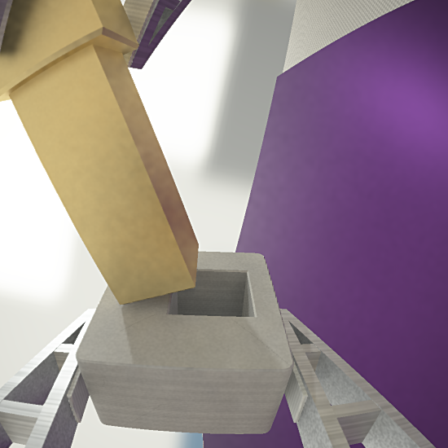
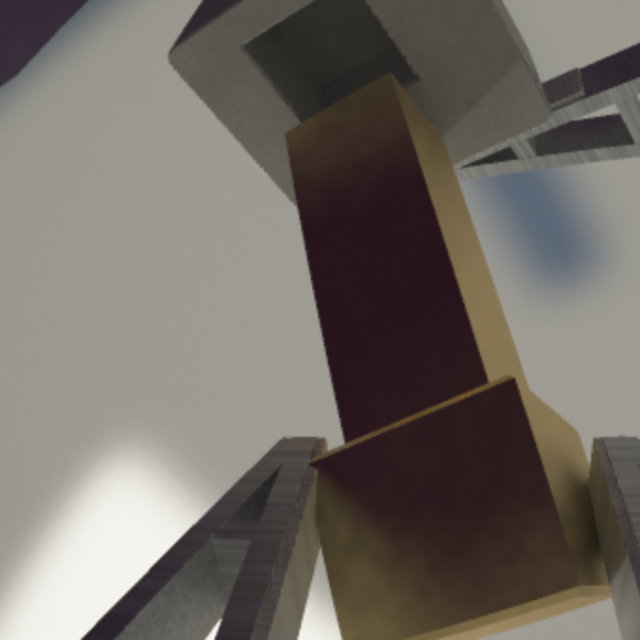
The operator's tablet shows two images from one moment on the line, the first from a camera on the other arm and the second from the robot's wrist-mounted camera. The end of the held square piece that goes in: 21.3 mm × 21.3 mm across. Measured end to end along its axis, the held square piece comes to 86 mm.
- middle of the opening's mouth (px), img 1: (211,290)
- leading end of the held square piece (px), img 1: (162,274)
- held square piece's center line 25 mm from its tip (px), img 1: (125,195)
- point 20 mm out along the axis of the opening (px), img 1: (214,224)
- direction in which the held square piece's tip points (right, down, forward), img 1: [0.33, 0.77, 0.54]
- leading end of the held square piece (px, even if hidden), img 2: (366,133)
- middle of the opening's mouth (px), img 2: (330,61)
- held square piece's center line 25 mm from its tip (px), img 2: (395,240)
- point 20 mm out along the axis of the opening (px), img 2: (320,115)
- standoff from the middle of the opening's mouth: 4 mm
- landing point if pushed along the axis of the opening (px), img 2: (366,122)
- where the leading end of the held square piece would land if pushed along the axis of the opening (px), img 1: (163,286)
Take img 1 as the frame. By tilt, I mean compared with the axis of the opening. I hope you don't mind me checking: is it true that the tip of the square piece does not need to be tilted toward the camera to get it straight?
No
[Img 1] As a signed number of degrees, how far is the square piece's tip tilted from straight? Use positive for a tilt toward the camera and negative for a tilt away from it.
-2°
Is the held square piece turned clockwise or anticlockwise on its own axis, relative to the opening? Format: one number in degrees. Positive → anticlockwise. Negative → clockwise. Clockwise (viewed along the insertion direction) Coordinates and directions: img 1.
-1
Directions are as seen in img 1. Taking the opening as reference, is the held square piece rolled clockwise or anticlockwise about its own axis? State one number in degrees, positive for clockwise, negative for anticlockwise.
1
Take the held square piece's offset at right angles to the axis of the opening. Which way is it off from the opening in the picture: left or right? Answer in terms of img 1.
Left
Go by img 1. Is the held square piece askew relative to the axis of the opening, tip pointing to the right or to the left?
right
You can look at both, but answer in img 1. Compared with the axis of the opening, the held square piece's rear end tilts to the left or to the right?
left
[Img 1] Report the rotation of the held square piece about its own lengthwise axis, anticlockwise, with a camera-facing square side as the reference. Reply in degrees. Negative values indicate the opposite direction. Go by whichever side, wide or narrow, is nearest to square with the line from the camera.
-22
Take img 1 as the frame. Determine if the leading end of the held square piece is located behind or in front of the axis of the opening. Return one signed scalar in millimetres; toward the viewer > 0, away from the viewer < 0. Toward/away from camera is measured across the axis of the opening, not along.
-2
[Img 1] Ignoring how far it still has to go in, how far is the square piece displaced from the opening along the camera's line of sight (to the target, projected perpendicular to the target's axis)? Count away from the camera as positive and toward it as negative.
+2 mm
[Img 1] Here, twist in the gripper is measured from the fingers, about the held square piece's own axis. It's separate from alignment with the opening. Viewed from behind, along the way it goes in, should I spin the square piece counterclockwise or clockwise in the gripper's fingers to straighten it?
clockwise
